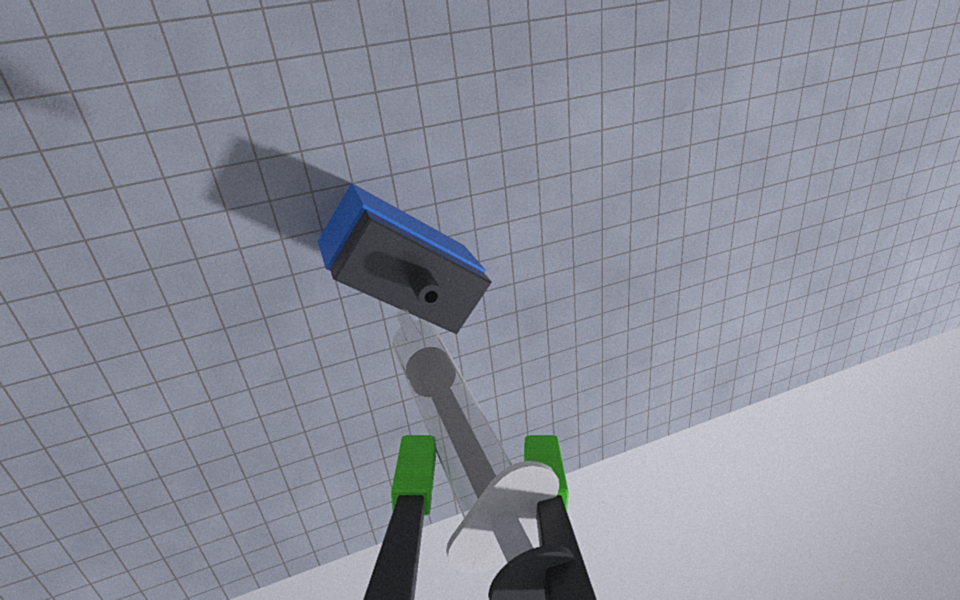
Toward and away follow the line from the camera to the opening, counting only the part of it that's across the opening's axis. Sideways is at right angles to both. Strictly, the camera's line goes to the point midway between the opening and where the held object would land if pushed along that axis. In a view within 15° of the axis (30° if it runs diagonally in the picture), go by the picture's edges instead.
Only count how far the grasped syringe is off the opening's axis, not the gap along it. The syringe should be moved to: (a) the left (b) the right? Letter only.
b

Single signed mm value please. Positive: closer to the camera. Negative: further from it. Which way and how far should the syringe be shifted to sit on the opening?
-17

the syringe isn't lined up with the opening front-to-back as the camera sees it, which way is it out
forward, toward the camera
